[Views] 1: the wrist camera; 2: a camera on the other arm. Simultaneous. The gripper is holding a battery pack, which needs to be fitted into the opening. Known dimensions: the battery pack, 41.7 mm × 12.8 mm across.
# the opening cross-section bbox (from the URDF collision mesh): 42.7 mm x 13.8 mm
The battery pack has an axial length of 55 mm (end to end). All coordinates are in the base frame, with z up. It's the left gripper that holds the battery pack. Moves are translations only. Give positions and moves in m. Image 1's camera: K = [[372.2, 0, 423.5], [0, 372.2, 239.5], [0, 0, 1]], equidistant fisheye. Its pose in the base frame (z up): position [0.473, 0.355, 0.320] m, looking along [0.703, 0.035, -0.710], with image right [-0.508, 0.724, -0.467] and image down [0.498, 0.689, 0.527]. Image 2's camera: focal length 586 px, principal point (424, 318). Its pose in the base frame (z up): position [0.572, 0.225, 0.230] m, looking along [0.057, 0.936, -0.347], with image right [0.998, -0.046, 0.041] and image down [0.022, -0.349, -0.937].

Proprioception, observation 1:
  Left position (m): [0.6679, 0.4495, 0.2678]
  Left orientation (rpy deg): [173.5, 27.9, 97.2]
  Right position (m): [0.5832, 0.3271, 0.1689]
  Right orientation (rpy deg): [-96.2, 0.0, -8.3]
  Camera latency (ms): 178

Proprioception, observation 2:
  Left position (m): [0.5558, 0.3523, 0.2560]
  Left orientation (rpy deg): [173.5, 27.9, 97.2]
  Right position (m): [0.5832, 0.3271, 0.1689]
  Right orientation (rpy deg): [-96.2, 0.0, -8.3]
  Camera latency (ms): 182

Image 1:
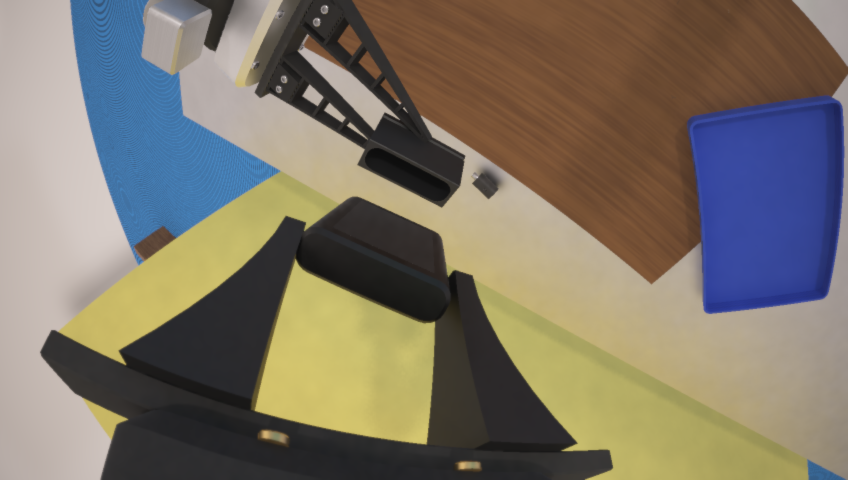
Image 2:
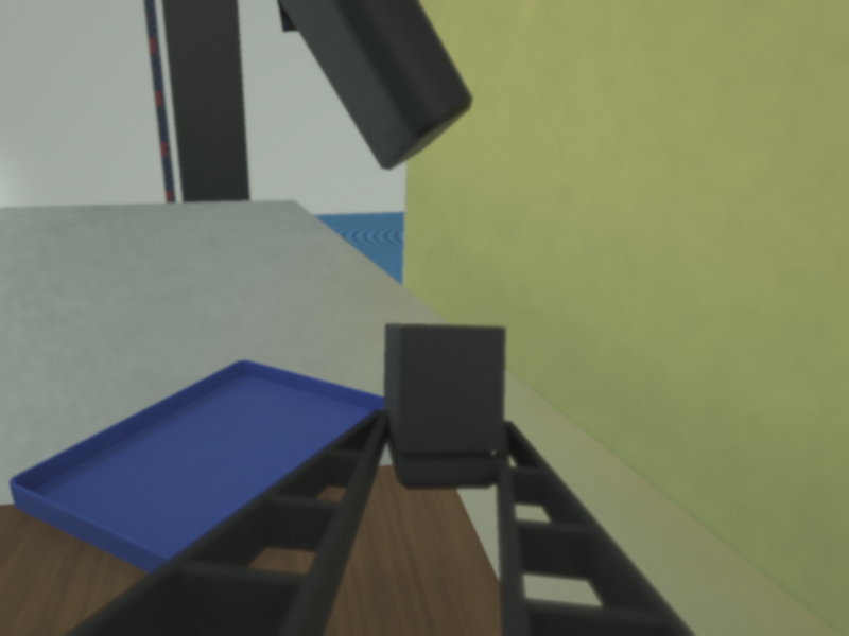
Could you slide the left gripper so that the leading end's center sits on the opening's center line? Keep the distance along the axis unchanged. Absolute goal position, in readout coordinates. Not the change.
[0.5586, 0.3524, 0.2560]
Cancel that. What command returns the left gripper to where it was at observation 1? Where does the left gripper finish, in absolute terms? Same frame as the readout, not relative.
[0.6679, 0.4495, 0.2678]
